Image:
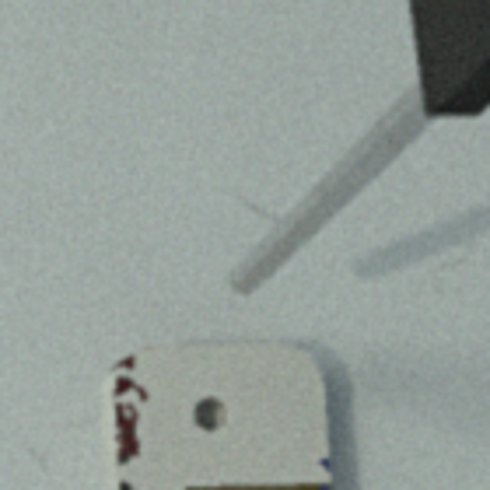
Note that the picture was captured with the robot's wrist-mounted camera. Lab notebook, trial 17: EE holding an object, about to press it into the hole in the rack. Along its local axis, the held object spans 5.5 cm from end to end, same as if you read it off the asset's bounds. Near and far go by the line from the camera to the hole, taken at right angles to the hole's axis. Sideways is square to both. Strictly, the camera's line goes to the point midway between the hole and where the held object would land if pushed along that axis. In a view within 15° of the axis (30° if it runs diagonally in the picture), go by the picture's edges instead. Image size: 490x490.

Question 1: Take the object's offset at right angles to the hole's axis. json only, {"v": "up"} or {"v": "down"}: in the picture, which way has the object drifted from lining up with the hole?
{"v": "up"}
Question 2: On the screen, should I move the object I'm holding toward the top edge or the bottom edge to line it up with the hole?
bottom
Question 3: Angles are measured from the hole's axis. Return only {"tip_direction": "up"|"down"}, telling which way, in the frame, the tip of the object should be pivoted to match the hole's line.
{"tip_direction": "up"}
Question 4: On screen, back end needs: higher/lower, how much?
Lower, 8°
